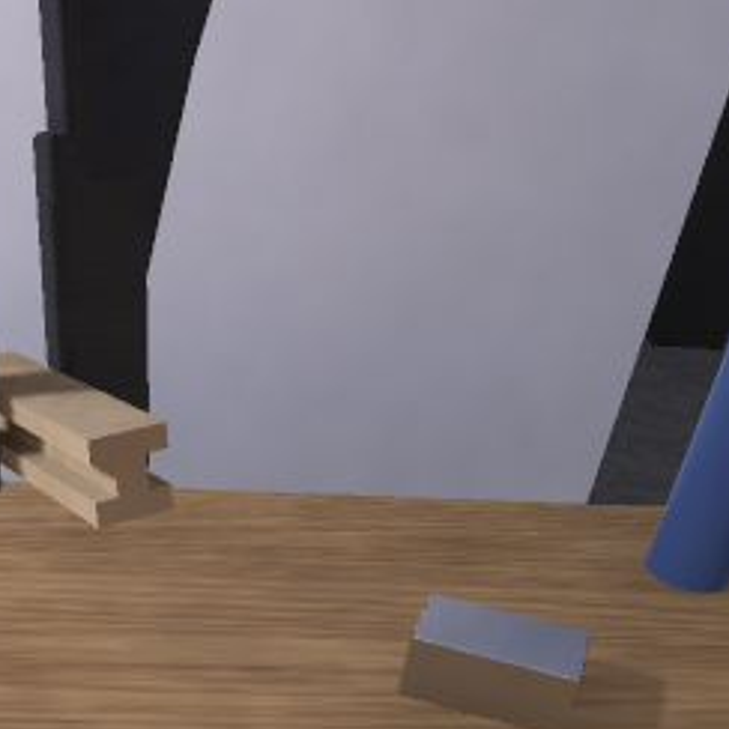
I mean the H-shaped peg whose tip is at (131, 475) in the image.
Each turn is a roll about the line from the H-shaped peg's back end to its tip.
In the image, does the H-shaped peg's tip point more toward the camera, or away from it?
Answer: Toward
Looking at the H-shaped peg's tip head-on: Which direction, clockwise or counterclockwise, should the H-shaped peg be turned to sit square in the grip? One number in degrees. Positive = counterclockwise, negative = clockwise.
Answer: -5
